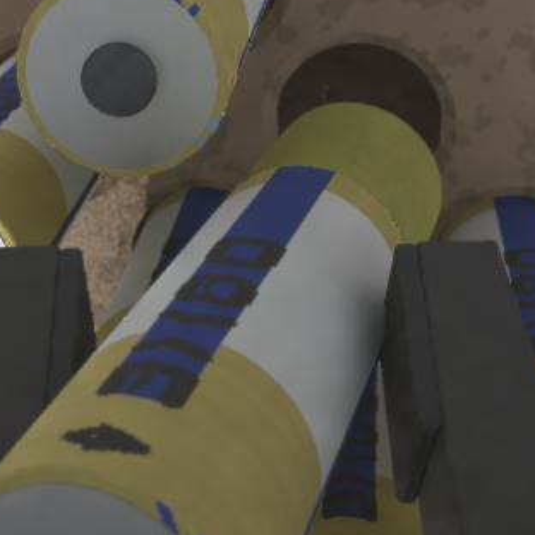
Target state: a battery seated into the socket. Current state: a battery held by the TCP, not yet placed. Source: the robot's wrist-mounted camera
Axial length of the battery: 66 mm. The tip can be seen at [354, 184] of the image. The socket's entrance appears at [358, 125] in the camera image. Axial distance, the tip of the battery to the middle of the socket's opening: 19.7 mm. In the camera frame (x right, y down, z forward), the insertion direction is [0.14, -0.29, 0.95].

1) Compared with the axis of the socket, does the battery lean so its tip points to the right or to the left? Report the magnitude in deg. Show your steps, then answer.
Tip at [354, 184]
50 mm back along its center line: [185, 459]
If it were straight, that would be at [335, 483]
The difference has a component of 152.2 px to the left
At about 15.33 px/mm, that's 152.2 / 15.33 = 9.9 mm
Its rear end leans asin(9.9 / 50) = 11° that way, so its tip points to the right
Answer: right, 11 degrees

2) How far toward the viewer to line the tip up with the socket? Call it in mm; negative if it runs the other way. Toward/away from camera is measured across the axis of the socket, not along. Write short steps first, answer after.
Tip at [354, 184], socket at [358, 125]
Gap along the axis ≈ 19.7 mm
Pushed straight in, it lands at [358, 121]
Its miss has a component of 3.5 px toward the viewer
Scale that way ≈ 7.85 px/mm
Offset = 3.5 / 7.85 = 0.4 mm
Answer: -0.4
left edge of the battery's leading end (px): [270, 172]
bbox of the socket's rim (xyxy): [275, 45, 442, 201]
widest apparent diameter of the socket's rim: 168 px
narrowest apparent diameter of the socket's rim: 156 px
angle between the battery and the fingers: 37 degrees
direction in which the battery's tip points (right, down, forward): [0.34, -0.27, 0.90]
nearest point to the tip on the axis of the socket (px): [354, 188]
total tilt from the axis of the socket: 11 degrees
